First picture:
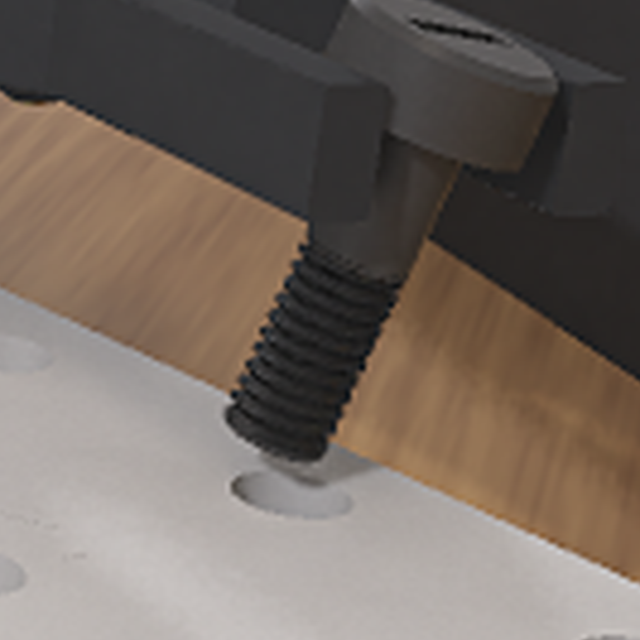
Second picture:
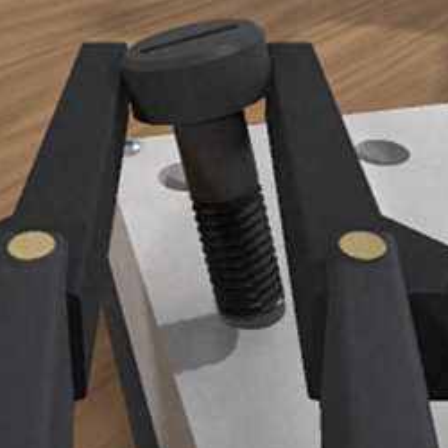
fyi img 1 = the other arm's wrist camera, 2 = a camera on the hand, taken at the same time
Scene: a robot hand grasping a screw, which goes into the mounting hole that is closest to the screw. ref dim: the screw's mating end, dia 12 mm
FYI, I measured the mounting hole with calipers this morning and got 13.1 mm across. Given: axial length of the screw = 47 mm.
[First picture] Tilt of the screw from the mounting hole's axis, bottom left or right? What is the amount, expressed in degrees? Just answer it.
left, 14.5 degrees

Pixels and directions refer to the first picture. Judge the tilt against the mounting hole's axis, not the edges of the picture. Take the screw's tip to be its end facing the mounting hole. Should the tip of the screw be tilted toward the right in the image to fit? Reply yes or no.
yes

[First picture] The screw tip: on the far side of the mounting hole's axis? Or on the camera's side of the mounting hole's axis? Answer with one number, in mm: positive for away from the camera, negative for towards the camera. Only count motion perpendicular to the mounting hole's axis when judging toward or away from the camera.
4

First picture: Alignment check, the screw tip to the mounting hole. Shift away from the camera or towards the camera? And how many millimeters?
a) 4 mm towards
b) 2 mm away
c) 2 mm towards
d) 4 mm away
a
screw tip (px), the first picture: (272, 437)
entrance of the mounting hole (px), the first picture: (291, 495)
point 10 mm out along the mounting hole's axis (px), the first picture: (307, 405)
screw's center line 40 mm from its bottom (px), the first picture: (432, 91)
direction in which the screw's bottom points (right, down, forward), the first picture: [-0.38, 0.85, 0.36]
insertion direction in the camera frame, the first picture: [-0.13, 0.91, 0.39]
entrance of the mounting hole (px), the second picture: (248, 305)
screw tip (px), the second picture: (251, 302)
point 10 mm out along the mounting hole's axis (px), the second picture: (250, 257)
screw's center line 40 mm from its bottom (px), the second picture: (198, 78)
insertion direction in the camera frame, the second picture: [0.00, 0.92, 0.39]
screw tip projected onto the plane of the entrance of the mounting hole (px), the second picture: (250, 324)
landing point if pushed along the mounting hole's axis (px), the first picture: (265, 477)
